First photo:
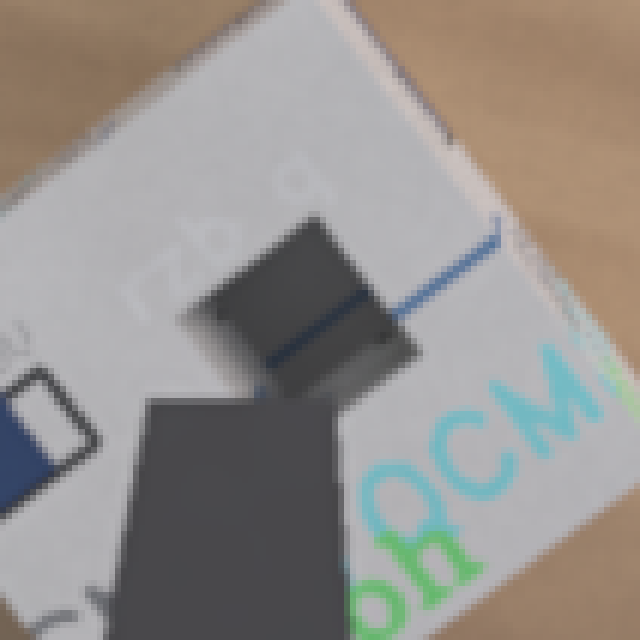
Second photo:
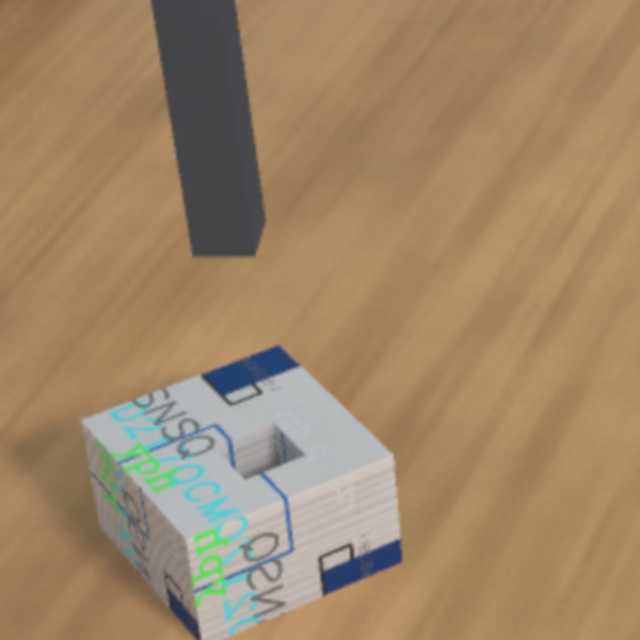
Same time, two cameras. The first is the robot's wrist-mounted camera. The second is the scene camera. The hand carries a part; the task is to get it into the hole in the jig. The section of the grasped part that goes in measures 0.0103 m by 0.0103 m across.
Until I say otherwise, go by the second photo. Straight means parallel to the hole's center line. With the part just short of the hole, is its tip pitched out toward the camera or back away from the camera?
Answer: Back away from the camera

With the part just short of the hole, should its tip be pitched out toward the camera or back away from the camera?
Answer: Out toward the camera

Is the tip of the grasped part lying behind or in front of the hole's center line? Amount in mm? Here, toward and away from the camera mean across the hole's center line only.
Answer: behind, 2 mm

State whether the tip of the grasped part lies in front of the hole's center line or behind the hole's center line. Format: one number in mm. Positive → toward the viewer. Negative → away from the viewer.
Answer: -2
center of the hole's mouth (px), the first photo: (298, 336)
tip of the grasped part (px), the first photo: (241, 491)
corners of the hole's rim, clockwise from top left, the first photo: (174, 319), (315, 213), (423, 354), (282, 458)
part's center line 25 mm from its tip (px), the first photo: (234, 616)
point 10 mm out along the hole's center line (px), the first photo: (293, 365)
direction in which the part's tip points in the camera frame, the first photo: [0.00, -0.15, 0.99]
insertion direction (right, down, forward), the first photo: [0.03, -0.14, 0.99]
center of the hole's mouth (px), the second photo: (259, 450)
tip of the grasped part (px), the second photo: (229, 238)
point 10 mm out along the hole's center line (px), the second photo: (253, 403)
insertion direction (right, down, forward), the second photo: [0.06, 0.79, 0.61]
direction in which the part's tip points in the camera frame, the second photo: [0.07, 0.77, 0.64]
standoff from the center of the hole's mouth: 41 mm
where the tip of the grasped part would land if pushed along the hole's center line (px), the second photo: (256, 444)
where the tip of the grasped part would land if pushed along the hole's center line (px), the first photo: (272, 348)

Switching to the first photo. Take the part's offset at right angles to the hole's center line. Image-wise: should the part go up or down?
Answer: Up

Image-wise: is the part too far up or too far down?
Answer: Too far down
